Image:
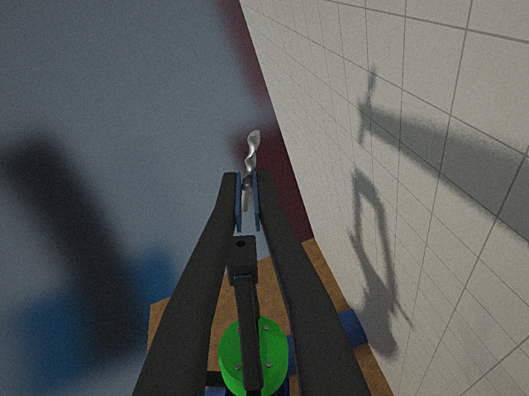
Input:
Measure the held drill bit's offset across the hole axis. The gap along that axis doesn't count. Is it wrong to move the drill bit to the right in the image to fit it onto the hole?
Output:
Yes

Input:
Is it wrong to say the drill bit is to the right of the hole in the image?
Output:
No

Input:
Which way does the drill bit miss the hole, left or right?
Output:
right

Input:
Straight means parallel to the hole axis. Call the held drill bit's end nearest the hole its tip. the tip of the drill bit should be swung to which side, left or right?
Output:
right

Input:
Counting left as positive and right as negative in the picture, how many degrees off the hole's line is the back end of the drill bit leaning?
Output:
-7.2°

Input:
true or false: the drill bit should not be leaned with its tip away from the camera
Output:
true
